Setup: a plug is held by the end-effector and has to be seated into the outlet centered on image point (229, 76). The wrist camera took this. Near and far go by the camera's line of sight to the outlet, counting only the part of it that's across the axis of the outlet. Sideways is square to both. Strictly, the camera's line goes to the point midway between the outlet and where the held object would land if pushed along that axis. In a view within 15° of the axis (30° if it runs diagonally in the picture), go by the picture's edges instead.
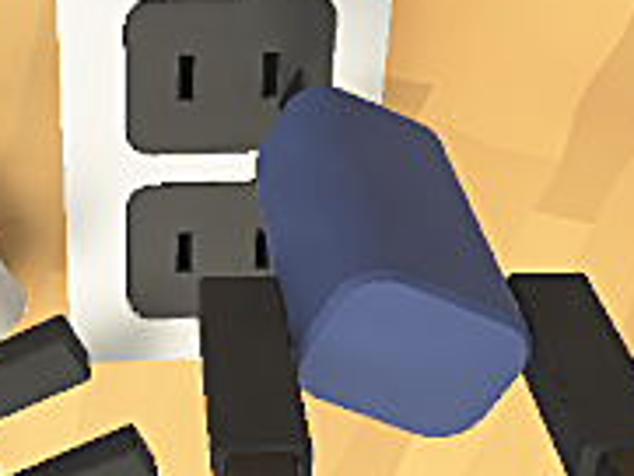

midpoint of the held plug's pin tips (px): [328, 102]
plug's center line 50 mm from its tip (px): [390, 294]
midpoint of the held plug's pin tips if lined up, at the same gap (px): [230, 79]
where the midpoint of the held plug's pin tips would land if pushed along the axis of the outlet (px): [327, 99]
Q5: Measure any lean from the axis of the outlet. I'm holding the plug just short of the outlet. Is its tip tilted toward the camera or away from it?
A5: Toward the camera.
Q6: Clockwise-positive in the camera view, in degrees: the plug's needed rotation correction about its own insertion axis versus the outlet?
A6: -25°
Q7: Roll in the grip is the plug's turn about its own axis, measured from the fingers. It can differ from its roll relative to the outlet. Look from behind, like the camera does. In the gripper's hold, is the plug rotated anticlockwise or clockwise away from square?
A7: It's rotated clockwise by 25 degrees.
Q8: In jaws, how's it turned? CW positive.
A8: +25°
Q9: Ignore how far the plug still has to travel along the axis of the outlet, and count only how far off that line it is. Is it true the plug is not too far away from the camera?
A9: No
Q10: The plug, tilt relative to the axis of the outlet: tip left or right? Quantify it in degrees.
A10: right, 5 degrees
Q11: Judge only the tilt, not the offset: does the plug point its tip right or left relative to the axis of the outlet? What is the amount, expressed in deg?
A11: right, 5 degrees
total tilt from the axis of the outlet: 5 degrees
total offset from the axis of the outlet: 16 mm
